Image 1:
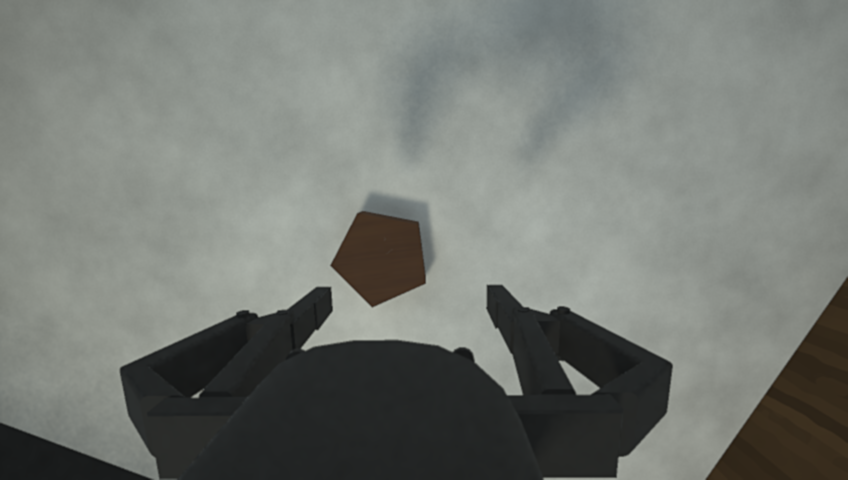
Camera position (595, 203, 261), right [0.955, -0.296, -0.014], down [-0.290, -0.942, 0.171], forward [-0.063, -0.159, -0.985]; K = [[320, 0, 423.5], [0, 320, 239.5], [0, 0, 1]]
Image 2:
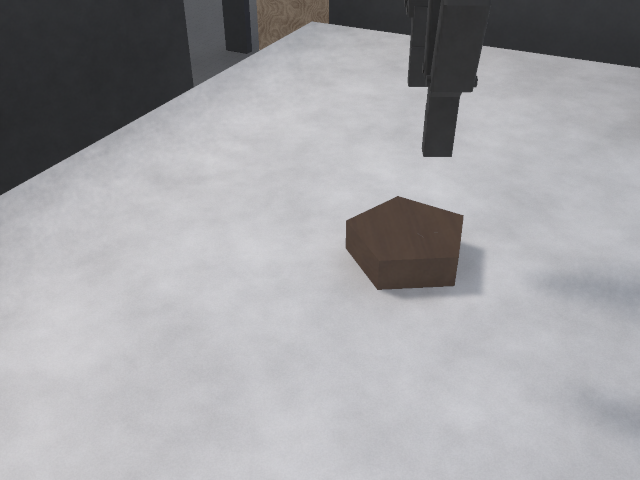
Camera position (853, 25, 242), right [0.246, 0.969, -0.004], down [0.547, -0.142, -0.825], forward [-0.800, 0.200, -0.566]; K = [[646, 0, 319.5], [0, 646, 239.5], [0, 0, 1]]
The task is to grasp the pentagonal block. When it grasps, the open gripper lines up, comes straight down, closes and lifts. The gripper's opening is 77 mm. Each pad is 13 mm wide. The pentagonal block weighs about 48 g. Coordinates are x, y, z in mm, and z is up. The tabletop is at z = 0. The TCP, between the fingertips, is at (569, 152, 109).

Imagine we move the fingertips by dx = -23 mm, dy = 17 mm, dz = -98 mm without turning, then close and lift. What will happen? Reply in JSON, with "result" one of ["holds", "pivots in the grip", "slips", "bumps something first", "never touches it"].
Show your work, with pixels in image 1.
Open fingertips: (334, 244) and (430, 242)
Their height above the table: 10 mm
Way in: clear.
The fingers overlap it by 11 mm from their tips.
Width at the pads: 65 mm
Once gripped, the pads press on it about 20° from head-on.
Weight: about 48 g
Center of mass: (382, 256), 11 mm horizontally from the middle of where it's gripped
The pads can hold that.
Answer: {"result": "holds"}

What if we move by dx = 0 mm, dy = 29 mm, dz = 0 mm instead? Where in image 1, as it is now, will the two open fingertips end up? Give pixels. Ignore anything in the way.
(312, 245) and (470, 243)

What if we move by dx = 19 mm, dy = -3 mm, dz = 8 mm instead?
(365, 298) and (529, 296)

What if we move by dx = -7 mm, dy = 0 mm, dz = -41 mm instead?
(341, 278) and (464, 277)

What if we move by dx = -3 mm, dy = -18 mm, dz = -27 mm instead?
(350, 312) and (480, 311)

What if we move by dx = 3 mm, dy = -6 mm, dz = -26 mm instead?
(353, 291) and (485, 290)

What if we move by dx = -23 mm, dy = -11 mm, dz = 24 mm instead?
(276, 356) and (452, 354)

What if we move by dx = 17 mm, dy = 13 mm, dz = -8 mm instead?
(359, 260) and (509, 258)

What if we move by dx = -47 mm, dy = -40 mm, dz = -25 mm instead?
(295, 365) and (421, 364)
